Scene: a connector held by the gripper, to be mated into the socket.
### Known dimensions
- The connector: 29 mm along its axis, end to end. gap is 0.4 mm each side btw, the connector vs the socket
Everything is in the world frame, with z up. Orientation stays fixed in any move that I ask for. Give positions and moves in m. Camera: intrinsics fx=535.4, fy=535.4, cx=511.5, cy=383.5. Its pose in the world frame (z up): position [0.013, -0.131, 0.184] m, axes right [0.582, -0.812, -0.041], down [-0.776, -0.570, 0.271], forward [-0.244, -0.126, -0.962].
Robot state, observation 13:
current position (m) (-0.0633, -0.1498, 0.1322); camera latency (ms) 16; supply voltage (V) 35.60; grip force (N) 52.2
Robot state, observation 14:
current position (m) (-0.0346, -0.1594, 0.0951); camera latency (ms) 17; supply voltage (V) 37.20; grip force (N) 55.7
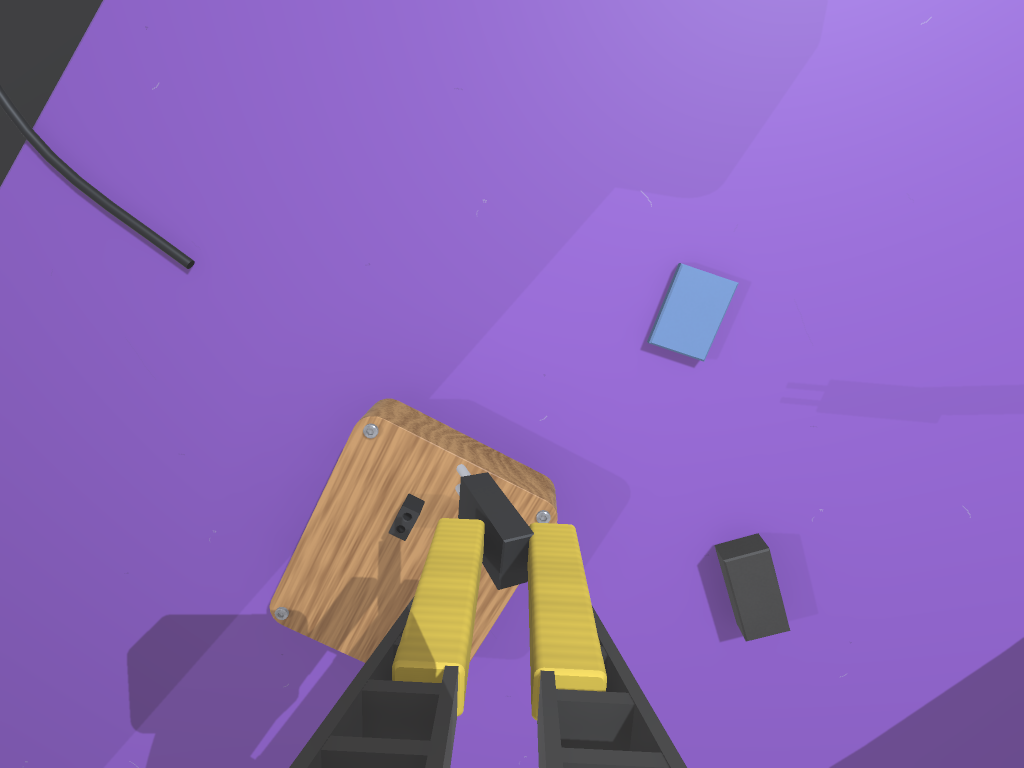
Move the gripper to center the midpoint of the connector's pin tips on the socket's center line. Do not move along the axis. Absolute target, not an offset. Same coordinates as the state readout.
(-0.0789, -0.1607, 0.0951)
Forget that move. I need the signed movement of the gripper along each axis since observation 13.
(0.0287, -0.0096, -0.0371)
